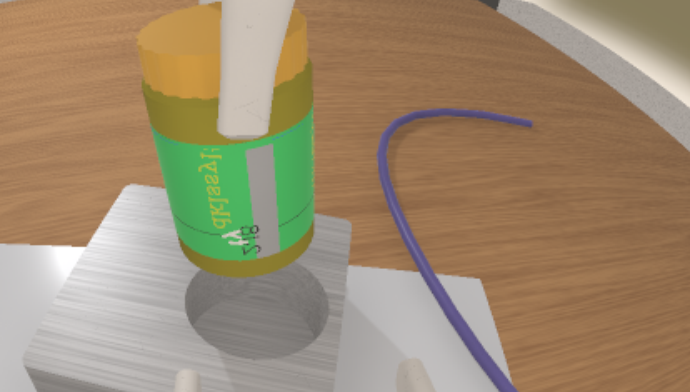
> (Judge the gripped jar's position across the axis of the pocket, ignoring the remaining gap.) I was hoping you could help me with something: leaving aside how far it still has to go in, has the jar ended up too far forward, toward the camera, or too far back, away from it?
back
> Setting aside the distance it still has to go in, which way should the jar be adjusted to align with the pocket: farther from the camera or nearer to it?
Nearer
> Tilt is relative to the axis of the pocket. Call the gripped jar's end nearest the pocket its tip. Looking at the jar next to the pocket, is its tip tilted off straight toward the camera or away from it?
Its tip is tilted off away from the camera.
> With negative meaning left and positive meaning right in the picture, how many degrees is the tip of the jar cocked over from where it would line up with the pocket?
8°
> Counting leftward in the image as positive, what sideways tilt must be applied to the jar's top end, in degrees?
-8°
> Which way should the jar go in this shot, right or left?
It should go right.
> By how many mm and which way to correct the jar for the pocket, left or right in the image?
6.0 mm right
